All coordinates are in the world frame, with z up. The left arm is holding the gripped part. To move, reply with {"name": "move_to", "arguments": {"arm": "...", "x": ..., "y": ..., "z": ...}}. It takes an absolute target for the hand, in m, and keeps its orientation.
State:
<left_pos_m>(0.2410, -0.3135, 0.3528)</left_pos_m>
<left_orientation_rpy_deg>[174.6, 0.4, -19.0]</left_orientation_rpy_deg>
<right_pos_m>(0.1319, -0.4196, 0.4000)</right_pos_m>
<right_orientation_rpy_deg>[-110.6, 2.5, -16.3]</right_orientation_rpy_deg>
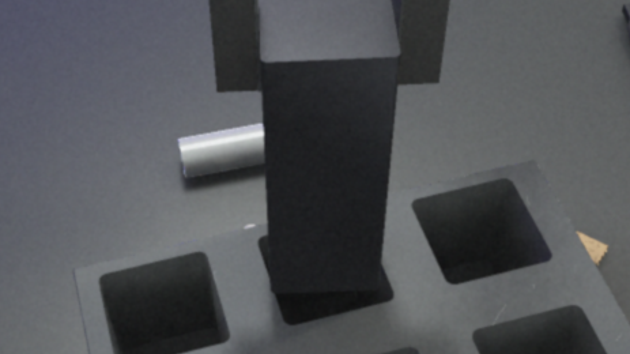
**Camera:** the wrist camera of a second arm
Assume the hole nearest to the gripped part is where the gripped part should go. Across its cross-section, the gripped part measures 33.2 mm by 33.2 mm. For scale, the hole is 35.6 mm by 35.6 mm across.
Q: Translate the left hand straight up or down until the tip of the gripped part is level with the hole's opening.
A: {"name": "move_to", "arguments": {"arm": "left", "x": 0.2410, "y": -0.3135, "z": 0.3476}}
